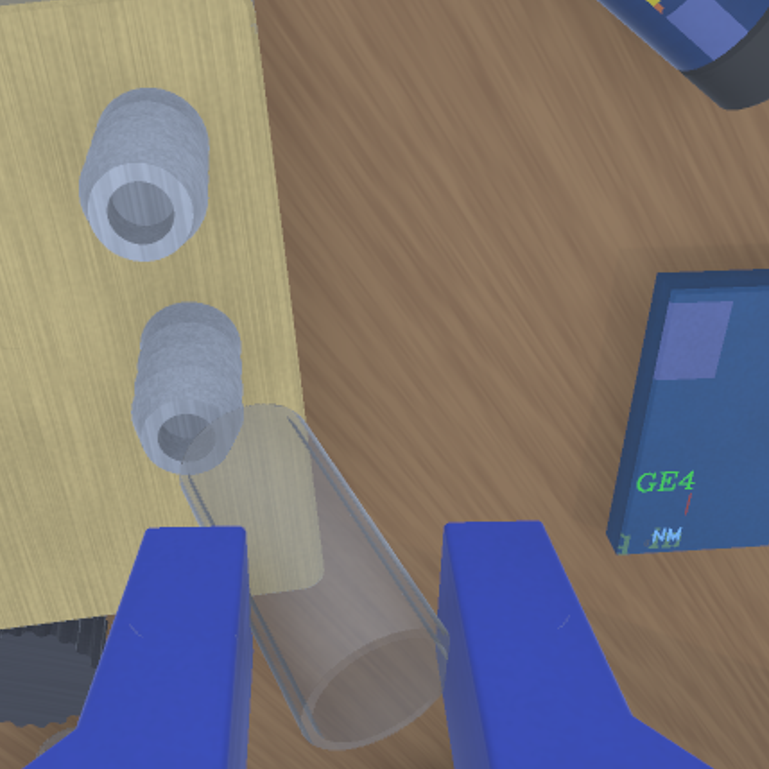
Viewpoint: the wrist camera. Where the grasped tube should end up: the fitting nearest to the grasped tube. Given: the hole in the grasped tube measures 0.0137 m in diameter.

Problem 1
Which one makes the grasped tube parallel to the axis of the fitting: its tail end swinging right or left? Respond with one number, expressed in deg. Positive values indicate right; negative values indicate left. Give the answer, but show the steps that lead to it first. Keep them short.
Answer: Leading end at x=246, y=459
30 mm back along its center line: x=362, y=658
If it were straight, that would be at x=254, y=654
The difference has a component of 111.2 px right
At about 11.0 px/mm, that's 111.2 / 11.0 = 10.1 mm
Its tail end leans asin(10.1 / 30) = 20° that way, so its leading end points left
So: -20

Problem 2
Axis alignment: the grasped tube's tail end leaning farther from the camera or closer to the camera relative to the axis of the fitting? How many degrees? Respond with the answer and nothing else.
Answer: 6° farther

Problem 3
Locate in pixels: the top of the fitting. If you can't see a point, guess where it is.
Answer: x=186, y=438

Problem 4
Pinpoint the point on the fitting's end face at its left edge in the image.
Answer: x=141, y=438

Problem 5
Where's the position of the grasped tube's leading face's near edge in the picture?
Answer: x=249, y=403

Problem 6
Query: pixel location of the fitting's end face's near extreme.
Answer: x=186, y=400

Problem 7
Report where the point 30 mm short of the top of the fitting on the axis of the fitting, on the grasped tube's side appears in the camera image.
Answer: x=178, y=624

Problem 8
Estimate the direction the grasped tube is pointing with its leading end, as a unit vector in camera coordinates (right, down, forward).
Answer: [-0.42, -0.59, 0.69]

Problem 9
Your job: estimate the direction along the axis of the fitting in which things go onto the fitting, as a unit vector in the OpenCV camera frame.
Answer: [-0.10, -0.54, 0.83]

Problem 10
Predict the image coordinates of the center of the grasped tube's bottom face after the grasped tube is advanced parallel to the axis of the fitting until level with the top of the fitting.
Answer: x=245, y=442
